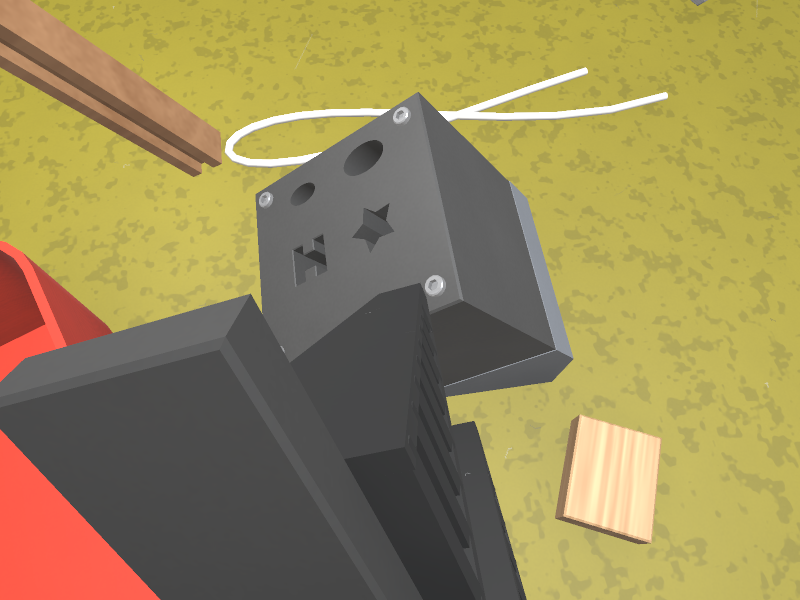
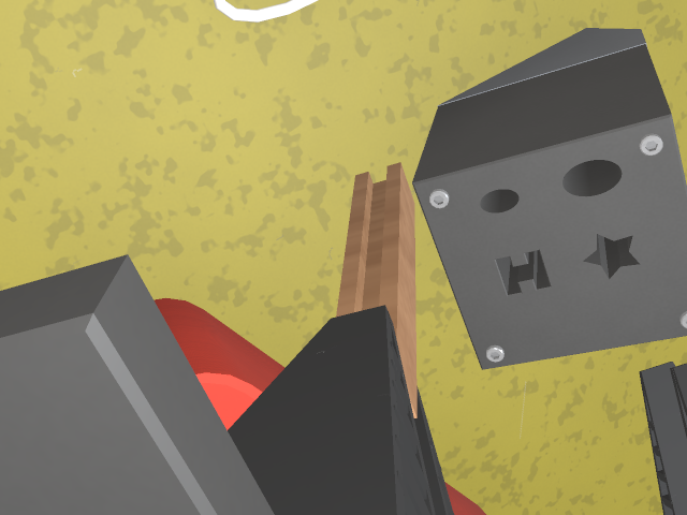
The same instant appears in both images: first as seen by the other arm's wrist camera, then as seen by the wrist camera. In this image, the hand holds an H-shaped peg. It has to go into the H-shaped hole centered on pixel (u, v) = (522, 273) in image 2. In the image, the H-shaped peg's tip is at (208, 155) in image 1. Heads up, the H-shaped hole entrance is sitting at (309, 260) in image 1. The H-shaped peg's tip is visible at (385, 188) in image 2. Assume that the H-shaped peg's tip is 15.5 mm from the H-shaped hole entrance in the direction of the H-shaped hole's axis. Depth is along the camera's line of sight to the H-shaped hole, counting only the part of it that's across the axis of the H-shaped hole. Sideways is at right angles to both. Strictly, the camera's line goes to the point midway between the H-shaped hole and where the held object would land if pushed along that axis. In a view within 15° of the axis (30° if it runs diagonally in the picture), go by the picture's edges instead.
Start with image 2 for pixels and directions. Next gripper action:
Tilt the H-shaped peg's rear end 8 degrees left, pivoting on its tip. Twist it 2 degrees counterclockwise, as seen from its rear end. Shift the H-shaped peg 36.5 mm right and 24.7 mm farther from the camera. Then guide it straight in.
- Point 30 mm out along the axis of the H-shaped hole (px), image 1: (218, 219)
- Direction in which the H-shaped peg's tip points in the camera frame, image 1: [0.44, 0.25, 0.86]
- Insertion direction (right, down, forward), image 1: [0.56, 0.26, 0.78]
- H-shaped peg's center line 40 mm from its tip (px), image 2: (379, 283)
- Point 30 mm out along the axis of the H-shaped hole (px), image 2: (519, 343)
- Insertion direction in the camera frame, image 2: [0.22, -0.51, 0.83]
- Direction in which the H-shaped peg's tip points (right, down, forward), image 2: [0.08, -0.52, 0.85]
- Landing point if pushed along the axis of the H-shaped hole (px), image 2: (396, 161)
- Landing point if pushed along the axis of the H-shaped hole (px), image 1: (249, 177)
